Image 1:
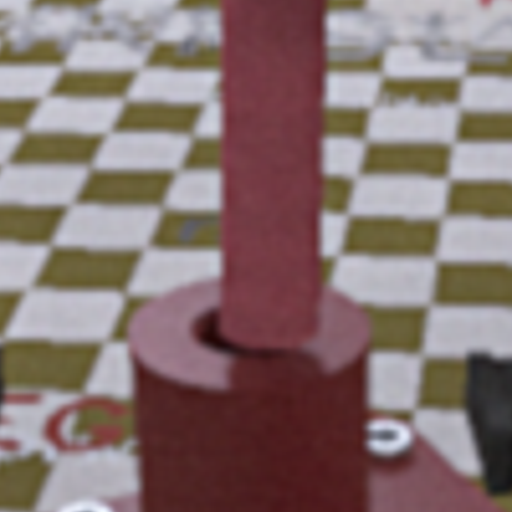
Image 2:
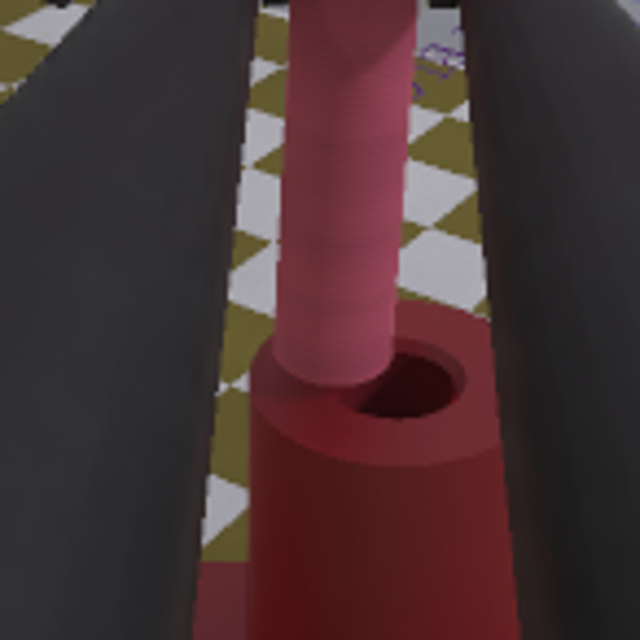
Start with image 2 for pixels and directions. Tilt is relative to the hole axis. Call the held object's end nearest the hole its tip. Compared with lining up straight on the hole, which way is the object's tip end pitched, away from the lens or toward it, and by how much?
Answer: Away from the lens, 3.4°

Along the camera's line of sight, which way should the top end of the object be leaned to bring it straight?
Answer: Away from the camera

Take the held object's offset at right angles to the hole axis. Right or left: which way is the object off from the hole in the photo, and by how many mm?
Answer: Left, 4.5 mm

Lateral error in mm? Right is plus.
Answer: -4.5 mm

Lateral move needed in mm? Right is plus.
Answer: 4.5 mm

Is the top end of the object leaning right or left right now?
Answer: Right

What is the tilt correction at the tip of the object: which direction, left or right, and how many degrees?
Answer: Right, 2.3°

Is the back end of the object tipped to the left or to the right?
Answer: right
